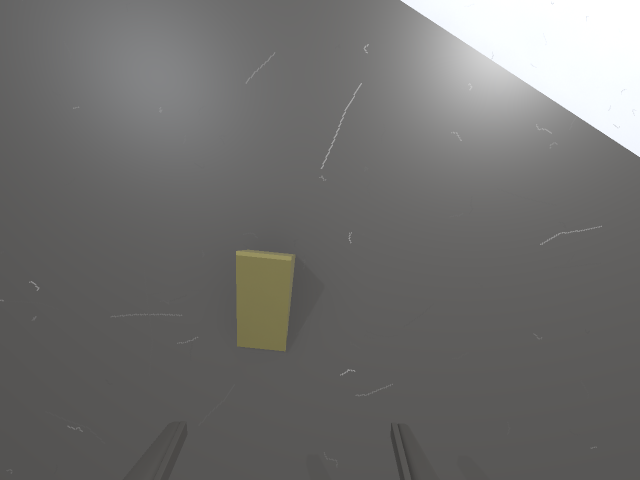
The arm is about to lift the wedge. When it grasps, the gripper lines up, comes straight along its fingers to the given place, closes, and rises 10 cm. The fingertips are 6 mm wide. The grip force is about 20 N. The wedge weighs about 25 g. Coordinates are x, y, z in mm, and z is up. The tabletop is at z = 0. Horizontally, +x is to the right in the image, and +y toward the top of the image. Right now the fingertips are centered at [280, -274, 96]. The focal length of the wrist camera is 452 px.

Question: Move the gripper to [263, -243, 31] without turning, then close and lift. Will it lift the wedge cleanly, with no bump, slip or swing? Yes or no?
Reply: No

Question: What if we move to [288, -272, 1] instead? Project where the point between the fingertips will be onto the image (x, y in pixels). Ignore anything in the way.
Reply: [315, 351]

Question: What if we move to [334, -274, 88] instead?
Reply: [441, 418]

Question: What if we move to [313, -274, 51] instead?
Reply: [371, 385]

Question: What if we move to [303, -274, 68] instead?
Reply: [350, 398]
